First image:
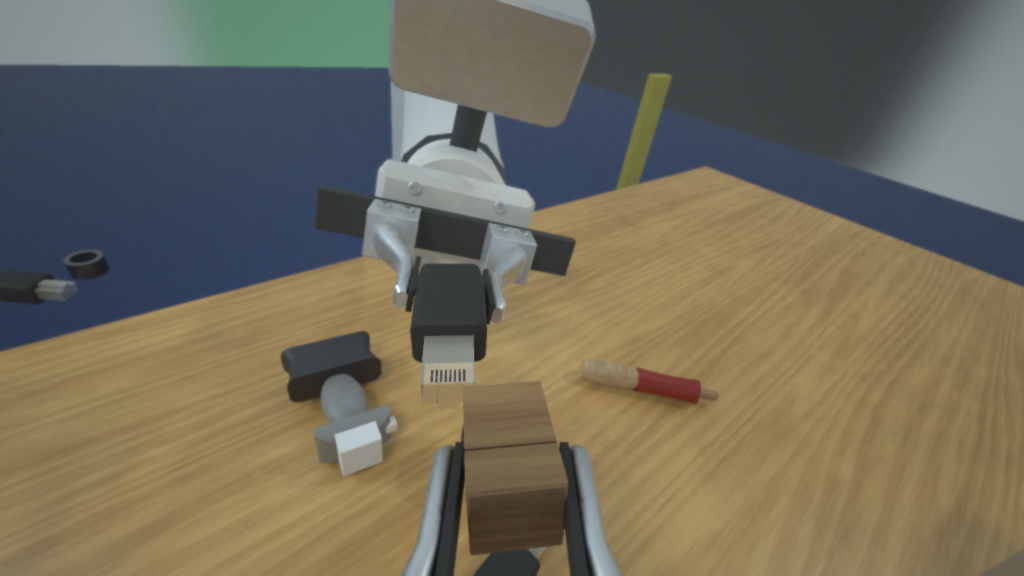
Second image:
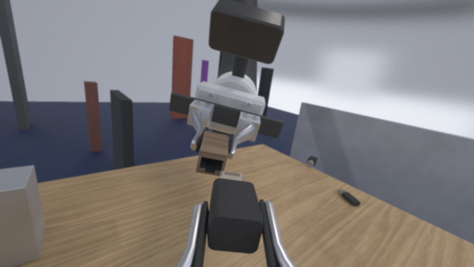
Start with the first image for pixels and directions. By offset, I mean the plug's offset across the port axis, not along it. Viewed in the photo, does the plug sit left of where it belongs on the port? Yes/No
Yes
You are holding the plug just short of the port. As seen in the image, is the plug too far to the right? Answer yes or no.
No
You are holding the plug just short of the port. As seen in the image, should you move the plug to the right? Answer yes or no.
Yes
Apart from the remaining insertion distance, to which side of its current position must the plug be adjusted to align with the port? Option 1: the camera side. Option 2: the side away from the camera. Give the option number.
1
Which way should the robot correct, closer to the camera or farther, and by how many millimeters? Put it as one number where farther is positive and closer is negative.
-1 mm
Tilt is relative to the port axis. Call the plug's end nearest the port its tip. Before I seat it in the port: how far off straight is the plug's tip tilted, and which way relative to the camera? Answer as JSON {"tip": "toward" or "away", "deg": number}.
{"tip": "away", "deg": 11.1}
